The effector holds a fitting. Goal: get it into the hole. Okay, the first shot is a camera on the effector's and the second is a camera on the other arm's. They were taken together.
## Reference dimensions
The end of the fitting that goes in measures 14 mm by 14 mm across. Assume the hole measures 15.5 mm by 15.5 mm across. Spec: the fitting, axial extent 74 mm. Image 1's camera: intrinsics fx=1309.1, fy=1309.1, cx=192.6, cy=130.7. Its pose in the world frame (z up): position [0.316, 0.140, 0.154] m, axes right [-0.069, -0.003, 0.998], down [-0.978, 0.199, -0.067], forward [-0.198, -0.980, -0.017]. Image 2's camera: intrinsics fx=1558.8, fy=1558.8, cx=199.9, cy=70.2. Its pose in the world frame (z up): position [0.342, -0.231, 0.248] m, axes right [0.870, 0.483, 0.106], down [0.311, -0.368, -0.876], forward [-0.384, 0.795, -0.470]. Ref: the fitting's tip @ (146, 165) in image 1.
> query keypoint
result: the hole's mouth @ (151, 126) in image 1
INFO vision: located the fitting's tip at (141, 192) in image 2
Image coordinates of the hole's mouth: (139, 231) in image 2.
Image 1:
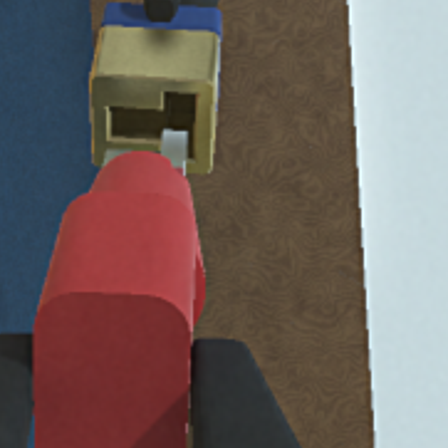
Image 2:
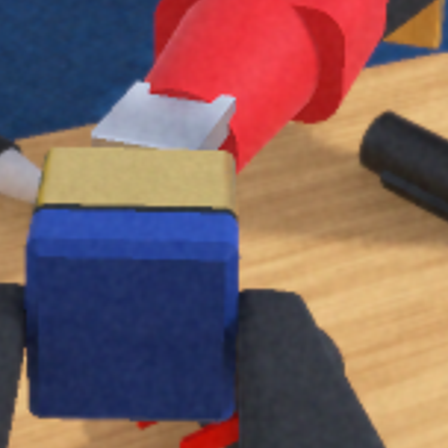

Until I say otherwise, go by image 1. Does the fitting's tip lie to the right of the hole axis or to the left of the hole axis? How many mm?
0.0 mm
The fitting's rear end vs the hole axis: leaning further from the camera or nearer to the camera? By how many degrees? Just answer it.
Nearer, 19 degrees
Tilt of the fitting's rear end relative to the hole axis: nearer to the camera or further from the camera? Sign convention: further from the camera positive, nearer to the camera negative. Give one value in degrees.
-19
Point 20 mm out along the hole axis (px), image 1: (140, 201)
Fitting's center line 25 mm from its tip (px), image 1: (137, 227)
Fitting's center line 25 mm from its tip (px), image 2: (204, 111)
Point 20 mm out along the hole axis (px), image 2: (145, 159)
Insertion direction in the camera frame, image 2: [0.00, 0.38, -0.92]
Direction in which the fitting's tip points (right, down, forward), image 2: [-0.32, 0.39, -0.86]
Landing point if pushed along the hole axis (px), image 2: (138, 231)
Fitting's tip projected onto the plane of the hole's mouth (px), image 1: (151, 127)
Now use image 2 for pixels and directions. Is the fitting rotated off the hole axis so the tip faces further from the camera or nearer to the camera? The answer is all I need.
Further
